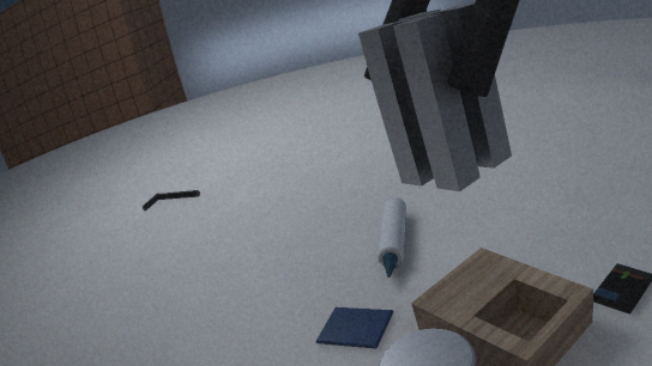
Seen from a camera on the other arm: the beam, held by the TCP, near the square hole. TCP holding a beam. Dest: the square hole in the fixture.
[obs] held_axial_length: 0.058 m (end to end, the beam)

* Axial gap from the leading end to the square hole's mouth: 7.08 cm
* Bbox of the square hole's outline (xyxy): [473, 279, 568, 341]
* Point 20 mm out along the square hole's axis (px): (517, 273)

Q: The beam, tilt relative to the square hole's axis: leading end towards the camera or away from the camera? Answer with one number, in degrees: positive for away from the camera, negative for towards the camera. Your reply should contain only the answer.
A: -4

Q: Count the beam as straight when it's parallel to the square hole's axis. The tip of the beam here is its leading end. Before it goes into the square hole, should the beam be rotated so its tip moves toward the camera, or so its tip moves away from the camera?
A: It should be rotated so its tip moves away from the camera.
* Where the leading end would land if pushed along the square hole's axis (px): (481, 311)

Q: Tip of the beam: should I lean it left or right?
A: Left.

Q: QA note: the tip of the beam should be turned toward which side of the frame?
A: Left
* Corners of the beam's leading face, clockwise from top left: (401, 183), (454, 151), (511, 156), (459, 191)

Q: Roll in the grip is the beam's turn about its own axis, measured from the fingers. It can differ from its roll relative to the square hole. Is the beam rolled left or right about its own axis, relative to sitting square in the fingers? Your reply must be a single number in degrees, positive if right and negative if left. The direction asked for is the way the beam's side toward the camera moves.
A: -1
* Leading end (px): (456, 169)

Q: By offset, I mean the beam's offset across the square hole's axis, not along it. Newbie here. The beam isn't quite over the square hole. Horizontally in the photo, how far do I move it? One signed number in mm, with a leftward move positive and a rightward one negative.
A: -18.0 mm
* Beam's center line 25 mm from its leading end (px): (440, 106)
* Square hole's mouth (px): (521, 308)
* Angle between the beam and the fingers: 40°
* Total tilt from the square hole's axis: 6°
